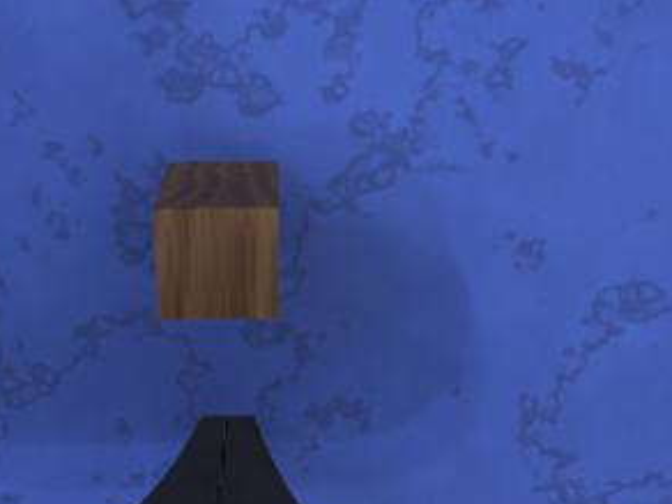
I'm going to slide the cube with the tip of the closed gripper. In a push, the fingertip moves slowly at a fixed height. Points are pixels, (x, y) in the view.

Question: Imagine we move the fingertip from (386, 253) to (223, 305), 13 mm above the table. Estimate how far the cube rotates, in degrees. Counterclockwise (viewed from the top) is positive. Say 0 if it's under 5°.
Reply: -38
